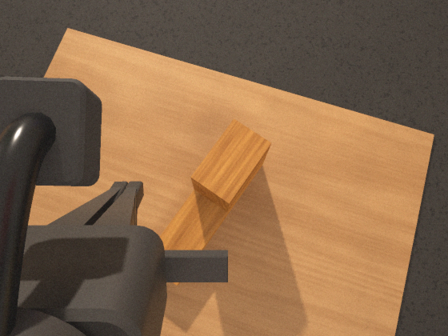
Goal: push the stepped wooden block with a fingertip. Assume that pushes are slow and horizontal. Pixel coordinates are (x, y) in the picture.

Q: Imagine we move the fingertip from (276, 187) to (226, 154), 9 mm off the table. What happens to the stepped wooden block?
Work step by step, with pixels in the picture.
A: In the picture, it goes mostly left.
The center of mass is at (218, 188).
The push's line passes above the center of mass.
Pushing left, above the center of mass, turns it counterclockwise.
Answer: It slides, and turns counterclockwise by about 30° (seen from above).
